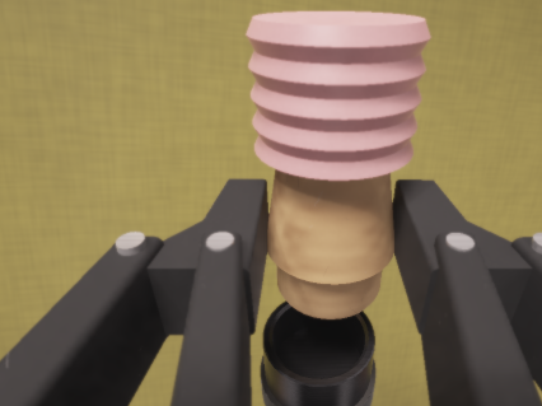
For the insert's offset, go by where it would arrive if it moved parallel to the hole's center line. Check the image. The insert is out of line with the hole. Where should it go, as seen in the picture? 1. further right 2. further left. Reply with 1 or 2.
2
